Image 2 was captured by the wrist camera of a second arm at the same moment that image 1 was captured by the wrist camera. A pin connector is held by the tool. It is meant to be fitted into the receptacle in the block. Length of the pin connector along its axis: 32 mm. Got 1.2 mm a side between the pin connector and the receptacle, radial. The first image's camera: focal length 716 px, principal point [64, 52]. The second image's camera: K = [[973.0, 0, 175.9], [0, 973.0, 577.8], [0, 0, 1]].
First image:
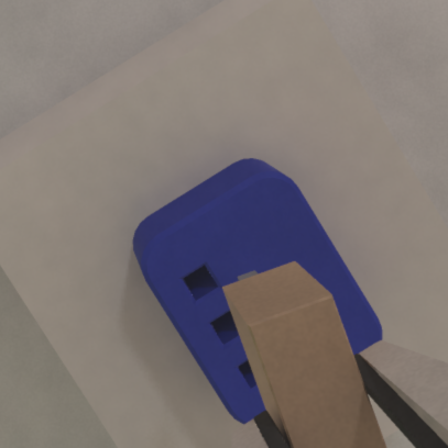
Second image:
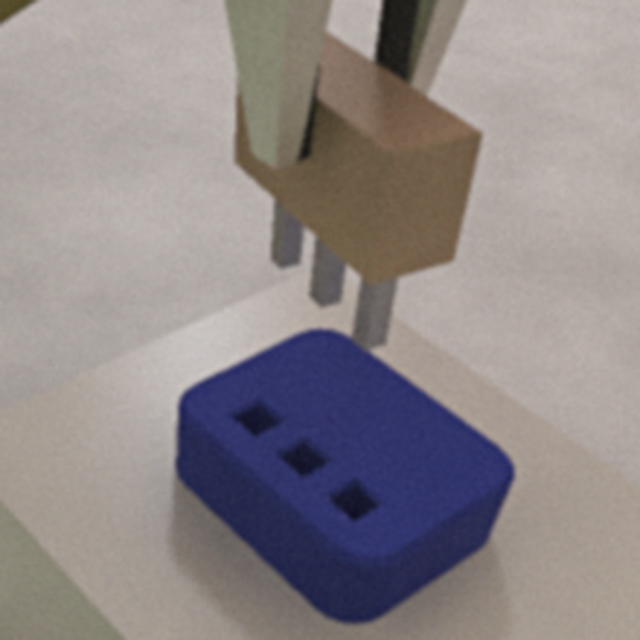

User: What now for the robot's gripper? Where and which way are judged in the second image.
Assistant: Swing the pin connector's back end 3 degrees to the right and 2 degrees nearer to the camera, pivoting on its leading end. Twist it 12 degrees anticlockwise, as seen from its back end. Shift the pin connector 1.3 mm to the right and 8.4 mm nearer to the camera. Then push it straight in.

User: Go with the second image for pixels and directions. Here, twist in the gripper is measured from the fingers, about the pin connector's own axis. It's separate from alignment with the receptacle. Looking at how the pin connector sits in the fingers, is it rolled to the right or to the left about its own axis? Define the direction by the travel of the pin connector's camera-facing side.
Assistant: left

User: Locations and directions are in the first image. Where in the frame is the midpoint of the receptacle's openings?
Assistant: [228, 328]

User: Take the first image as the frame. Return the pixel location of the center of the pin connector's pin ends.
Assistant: [270, 342]

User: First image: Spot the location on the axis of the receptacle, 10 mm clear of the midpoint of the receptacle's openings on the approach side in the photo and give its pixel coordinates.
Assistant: [241, 349]

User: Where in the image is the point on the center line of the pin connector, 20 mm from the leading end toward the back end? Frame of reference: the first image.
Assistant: [306, 392]

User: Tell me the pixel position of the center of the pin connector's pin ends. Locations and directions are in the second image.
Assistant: [324, 299]

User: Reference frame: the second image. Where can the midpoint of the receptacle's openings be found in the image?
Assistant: [304, 457]

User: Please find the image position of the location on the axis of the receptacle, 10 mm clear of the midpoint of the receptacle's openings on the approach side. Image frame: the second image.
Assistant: [312, 411]

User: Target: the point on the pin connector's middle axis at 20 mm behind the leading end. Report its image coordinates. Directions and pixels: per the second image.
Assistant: [341, 171]

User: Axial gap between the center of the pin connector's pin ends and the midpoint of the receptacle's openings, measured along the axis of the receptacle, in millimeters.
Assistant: 25.0 mm

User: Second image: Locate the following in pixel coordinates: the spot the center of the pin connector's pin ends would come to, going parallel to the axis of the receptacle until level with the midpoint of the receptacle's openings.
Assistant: [302, 422]

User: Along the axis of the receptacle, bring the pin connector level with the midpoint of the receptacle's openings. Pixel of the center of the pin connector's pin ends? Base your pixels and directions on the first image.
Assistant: [235, 291]
